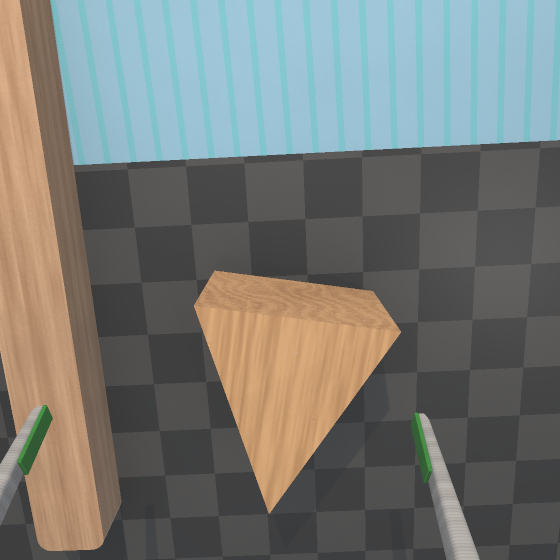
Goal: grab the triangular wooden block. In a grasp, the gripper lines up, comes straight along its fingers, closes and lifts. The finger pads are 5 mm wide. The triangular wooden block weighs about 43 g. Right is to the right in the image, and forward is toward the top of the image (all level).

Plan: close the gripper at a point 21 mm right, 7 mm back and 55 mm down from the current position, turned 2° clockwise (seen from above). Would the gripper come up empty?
No
